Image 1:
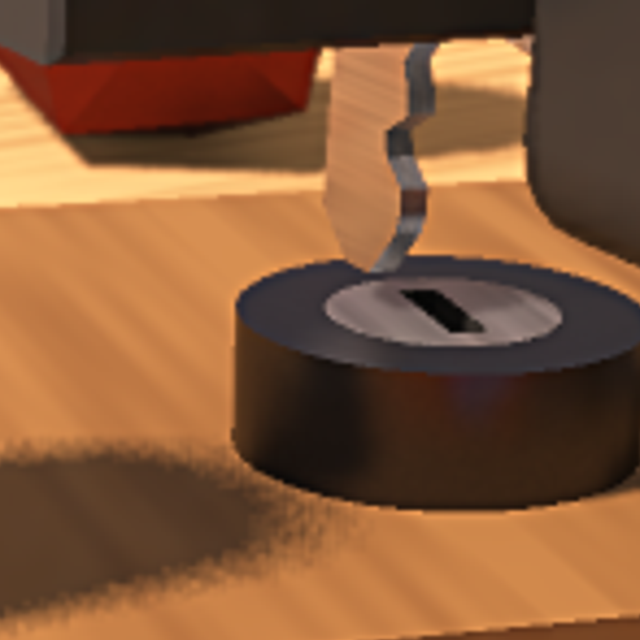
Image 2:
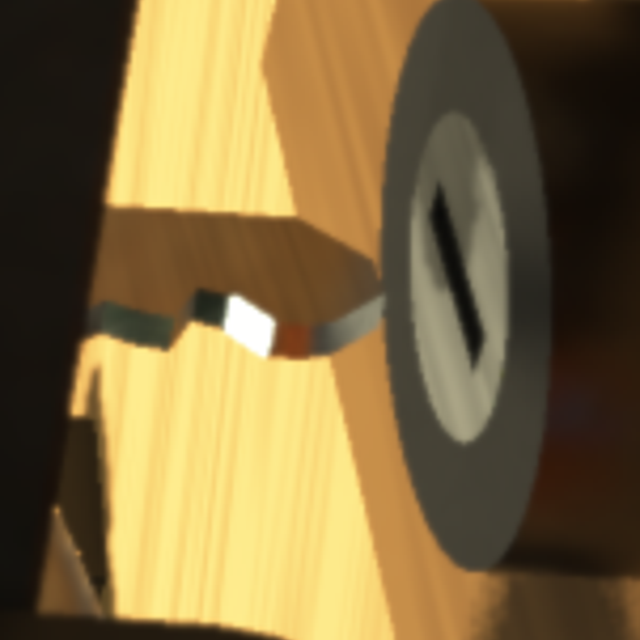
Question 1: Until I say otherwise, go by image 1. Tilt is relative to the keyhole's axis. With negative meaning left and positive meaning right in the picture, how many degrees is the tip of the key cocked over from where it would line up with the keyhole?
-2°
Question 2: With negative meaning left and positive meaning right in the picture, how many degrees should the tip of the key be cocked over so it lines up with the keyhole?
2°
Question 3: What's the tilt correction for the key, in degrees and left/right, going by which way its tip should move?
2° right
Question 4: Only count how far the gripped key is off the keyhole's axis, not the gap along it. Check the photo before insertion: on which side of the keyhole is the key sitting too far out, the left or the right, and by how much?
The left, 4.7 mm
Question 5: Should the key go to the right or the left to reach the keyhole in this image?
The right
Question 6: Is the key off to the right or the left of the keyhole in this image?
The left
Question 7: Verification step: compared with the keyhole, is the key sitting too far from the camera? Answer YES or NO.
YES
